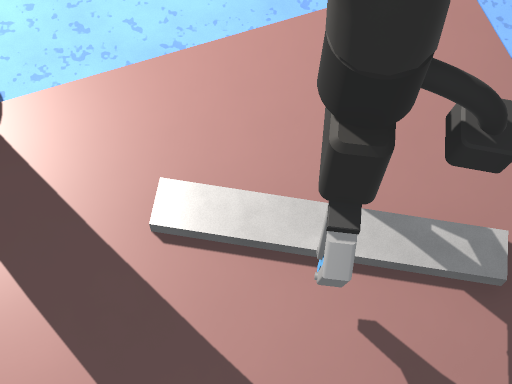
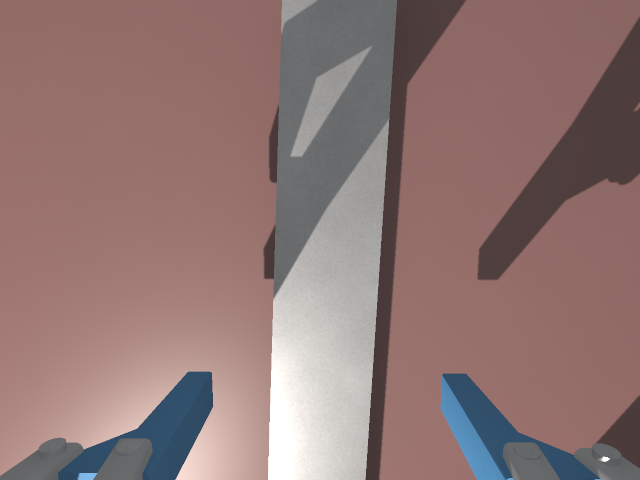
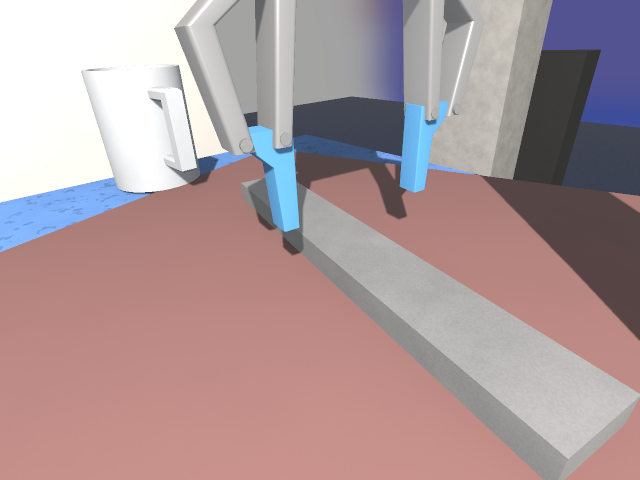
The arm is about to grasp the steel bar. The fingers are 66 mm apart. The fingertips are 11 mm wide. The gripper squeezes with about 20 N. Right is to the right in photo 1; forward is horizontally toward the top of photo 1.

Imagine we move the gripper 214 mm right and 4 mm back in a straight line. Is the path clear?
No.
